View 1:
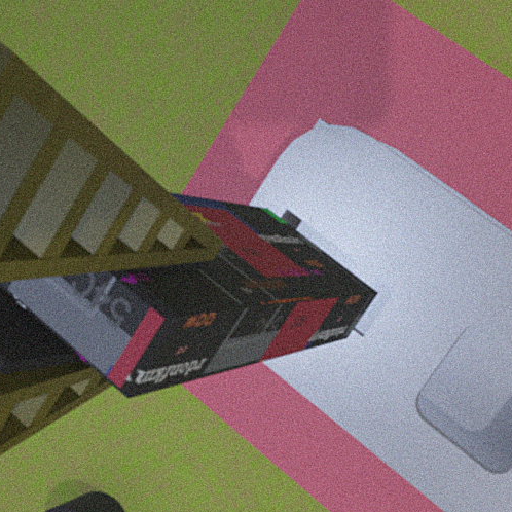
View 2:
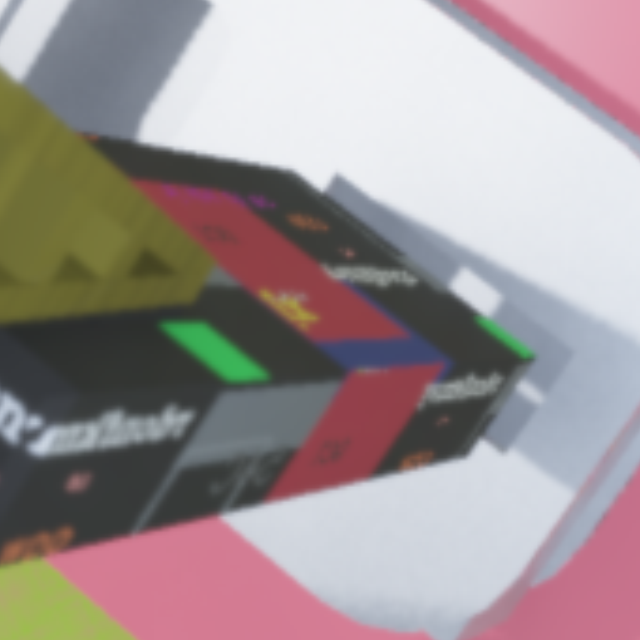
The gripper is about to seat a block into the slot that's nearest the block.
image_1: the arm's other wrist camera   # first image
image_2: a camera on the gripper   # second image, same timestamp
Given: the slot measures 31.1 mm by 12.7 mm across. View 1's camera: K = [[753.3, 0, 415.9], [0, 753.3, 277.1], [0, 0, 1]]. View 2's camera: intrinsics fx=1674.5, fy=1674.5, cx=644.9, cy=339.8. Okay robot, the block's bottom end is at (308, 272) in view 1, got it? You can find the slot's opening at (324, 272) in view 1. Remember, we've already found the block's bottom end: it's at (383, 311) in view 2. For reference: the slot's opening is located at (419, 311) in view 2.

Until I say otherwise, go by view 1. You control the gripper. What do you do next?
It's lined up and straight, so push it straight in.
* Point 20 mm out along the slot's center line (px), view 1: (285, 273)
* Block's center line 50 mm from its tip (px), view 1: (171, 276)
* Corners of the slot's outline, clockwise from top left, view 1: (286, 208), (395, 290), (362, 337), (256, 254)
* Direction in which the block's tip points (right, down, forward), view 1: [0.26, -0.02, 0.96]
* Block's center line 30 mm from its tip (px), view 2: (223, 311)
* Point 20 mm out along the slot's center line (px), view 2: (330, 311)
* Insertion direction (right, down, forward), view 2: [0.26, -0.02, 0.97]
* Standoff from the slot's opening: 0.0085 m
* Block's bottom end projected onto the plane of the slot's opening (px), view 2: (419, 311)
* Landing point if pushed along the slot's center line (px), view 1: (324, 272)
